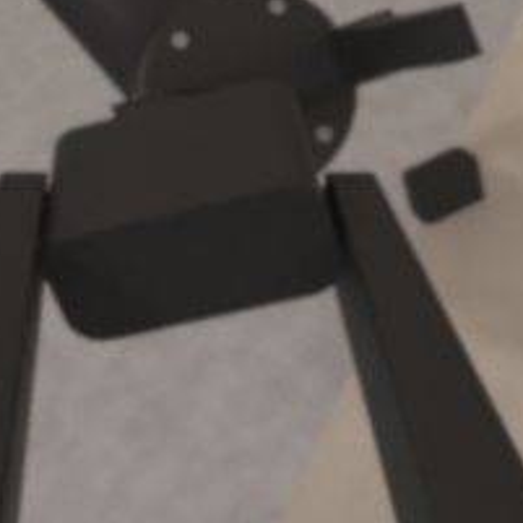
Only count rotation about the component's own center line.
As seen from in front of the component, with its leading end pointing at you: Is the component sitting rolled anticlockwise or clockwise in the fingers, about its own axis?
clockwise

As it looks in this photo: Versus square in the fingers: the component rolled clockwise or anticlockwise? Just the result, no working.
anticlockwise

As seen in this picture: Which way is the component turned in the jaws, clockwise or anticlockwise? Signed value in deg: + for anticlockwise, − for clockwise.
18

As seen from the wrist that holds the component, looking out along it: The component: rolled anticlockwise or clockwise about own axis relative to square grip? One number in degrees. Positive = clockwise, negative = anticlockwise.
-18
